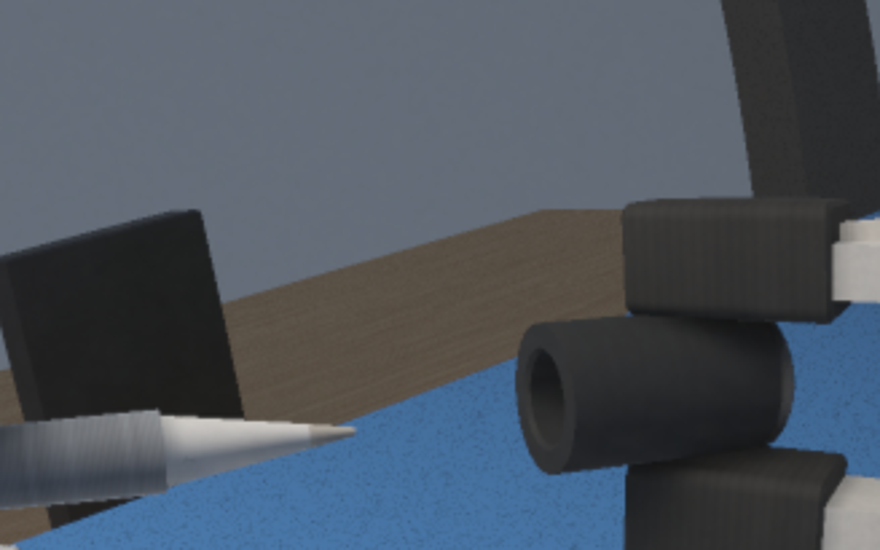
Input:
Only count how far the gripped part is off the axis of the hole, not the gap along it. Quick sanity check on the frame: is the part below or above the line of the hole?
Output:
Below

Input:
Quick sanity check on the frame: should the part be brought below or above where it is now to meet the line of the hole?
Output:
Above

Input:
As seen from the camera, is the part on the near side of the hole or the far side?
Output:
far
